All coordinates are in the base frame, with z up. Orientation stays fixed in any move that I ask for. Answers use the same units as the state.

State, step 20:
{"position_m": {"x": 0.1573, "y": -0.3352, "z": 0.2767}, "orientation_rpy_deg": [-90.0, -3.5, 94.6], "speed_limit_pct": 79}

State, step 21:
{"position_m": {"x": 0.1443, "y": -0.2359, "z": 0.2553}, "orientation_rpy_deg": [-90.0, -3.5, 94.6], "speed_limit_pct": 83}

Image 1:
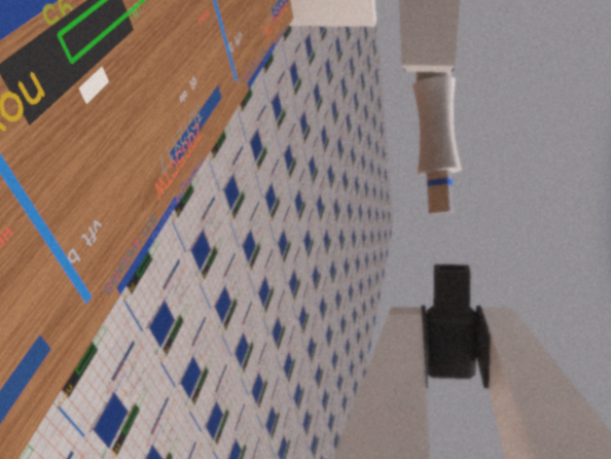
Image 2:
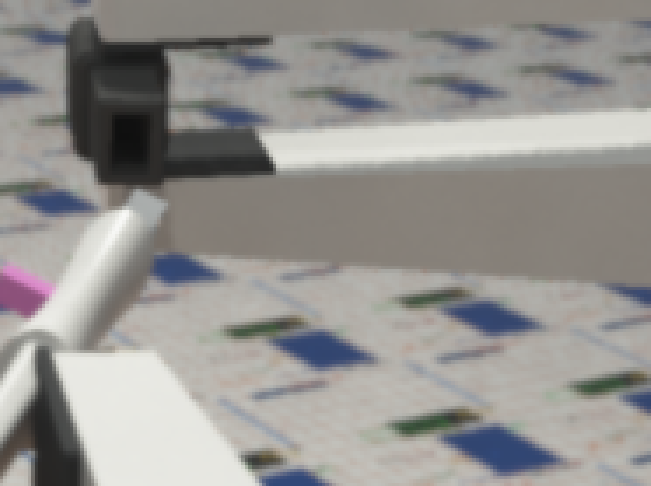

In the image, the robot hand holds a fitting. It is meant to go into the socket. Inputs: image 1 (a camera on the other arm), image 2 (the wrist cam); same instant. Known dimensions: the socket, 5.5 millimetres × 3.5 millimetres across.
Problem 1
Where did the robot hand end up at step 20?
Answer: {"x": 0.1573, "y": -0.3352, "z": 0.2767}

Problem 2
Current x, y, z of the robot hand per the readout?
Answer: {"x": 0.1443, "y": -0.2359, "z": 0.2553}

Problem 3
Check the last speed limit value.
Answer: 83%
